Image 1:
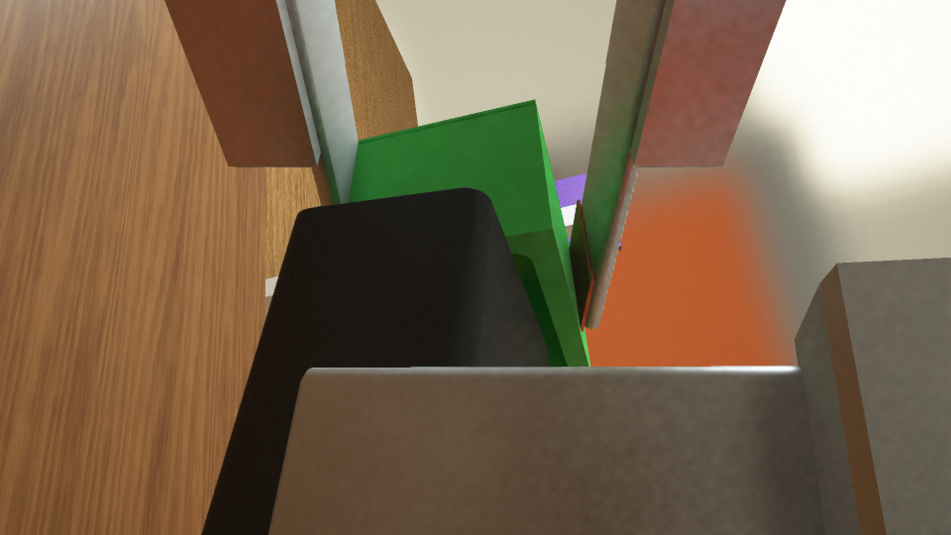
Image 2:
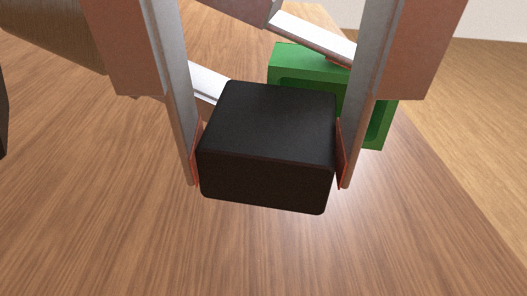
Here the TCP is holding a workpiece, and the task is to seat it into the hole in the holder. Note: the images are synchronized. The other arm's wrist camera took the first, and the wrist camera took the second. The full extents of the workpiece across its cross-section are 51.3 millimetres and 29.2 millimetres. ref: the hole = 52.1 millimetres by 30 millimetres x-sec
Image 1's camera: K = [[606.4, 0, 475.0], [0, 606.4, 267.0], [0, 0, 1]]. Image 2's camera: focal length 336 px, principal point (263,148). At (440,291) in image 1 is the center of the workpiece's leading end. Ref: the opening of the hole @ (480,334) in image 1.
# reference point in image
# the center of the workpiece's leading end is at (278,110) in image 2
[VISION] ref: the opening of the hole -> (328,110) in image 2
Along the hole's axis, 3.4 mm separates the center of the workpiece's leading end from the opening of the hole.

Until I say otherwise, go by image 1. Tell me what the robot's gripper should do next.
Swing the workpiece's rear end 6 deg right, pivoting on its leading end. Move the workpiece 0.0072 m right and 0.0225 m away from the camera. Then guide it straight in.
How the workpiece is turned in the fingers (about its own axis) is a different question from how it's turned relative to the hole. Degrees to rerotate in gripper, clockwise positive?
-2°
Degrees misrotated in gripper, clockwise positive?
+2°
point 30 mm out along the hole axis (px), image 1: (487,485)
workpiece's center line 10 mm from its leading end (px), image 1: (434,343)
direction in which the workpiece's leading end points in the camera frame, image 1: [0.07, -0.83, 0.56]
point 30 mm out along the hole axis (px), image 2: (328,148)
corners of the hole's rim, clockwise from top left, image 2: (277,76), (392,89), (374,142), (272,129)
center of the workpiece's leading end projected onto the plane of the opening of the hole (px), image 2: (279,106)
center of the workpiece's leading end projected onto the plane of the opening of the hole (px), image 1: (440,274)
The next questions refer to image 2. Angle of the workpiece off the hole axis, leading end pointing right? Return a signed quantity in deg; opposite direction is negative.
1
